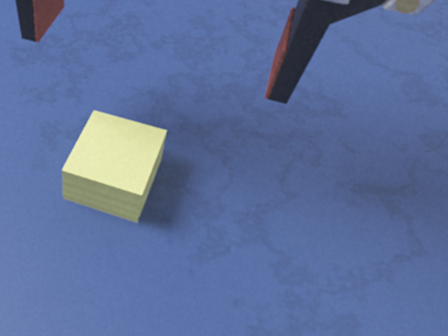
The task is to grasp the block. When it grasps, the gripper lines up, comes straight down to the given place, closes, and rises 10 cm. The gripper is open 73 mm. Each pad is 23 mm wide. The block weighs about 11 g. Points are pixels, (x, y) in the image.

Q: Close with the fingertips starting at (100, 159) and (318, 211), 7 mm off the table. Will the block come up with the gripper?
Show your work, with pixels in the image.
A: Way in: a finger hits the block at (91, 168).
Answer: No.
